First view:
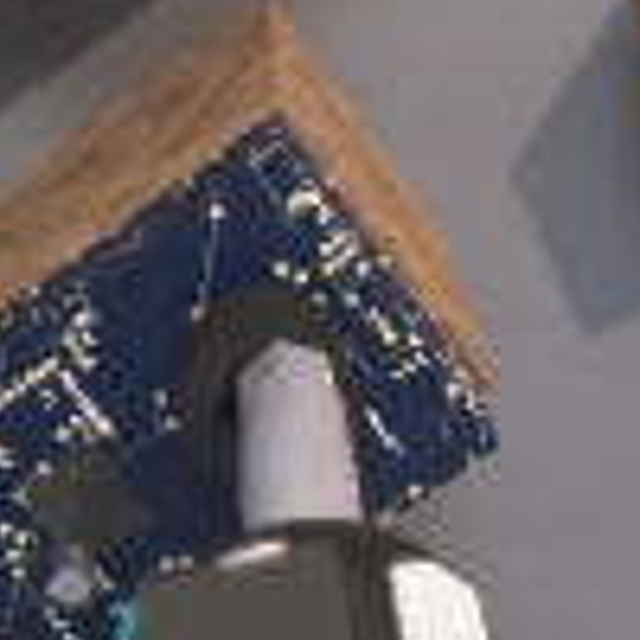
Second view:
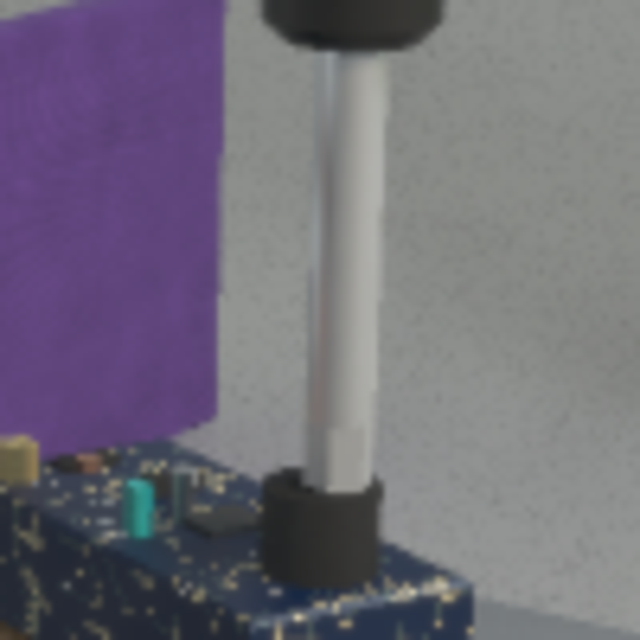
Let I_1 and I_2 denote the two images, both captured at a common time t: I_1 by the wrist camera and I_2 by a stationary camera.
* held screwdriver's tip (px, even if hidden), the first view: (288, 387)
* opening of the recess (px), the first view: (268, 408)
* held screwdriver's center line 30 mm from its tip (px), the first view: (299, 499)
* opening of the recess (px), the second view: (322, 483)
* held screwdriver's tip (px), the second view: (337, 487)
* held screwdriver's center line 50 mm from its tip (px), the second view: (348, 135)
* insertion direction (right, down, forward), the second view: [0.00, 0.96, 0.29]
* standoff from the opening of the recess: 0.2 mm
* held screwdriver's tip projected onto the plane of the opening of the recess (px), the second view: (337, 488)
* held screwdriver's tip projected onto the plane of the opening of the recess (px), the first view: (288, 386)
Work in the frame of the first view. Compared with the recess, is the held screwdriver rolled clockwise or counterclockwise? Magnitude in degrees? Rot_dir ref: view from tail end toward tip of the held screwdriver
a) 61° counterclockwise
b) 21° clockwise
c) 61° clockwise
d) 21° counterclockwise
b
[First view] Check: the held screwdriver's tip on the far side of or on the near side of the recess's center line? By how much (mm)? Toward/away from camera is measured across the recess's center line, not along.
near side, 2.0 mm
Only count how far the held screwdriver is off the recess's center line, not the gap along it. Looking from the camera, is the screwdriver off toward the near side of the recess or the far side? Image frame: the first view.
Near side
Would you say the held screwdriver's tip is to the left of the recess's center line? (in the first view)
no
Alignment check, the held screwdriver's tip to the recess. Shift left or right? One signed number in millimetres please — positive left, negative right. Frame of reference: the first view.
2.1
